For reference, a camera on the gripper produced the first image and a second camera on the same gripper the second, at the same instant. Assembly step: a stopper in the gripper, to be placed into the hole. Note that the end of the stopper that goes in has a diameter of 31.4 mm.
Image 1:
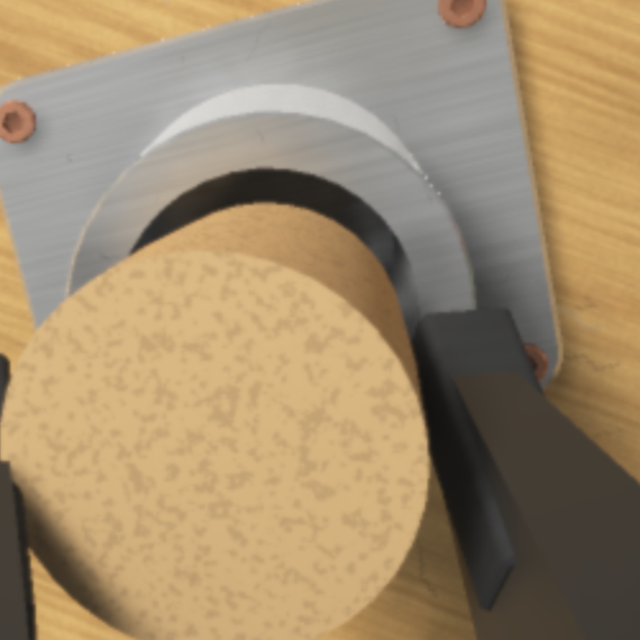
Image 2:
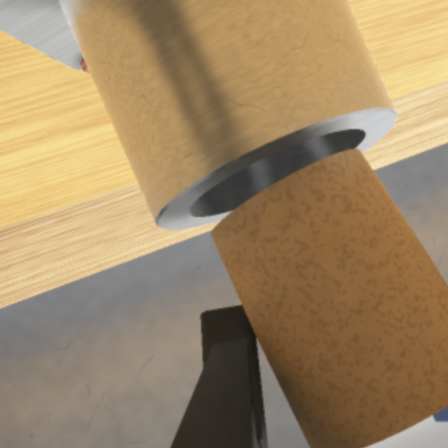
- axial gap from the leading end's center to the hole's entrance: 4 mm
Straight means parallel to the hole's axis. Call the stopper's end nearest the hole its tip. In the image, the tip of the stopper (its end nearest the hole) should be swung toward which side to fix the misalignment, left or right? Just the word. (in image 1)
left
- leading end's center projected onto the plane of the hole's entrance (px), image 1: (264, 329)
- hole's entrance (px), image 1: (264, 318)
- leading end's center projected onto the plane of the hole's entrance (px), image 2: (276, 174)
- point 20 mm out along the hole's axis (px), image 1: (258, 368)
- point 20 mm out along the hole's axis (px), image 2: (324, 284)
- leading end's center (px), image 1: (264, 337)
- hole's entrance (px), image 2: (277, 176)
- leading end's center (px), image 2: (285, 194)
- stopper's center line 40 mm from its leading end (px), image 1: (205, 461)
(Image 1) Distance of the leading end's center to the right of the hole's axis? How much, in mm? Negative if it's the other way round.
0
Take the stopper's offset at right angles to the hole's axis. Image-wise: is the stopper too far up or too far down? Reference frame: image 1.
Too far down
